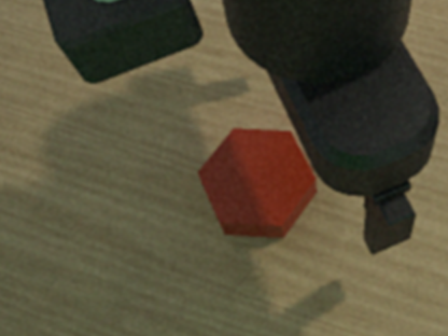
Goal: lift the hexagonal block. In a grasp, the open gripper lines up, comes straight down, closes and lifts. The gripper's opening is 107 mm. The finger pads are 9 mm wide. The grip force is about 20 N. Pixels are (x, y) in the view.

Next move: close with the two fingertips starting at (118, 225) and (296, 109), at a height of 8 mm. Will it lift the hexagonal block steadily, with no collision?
No
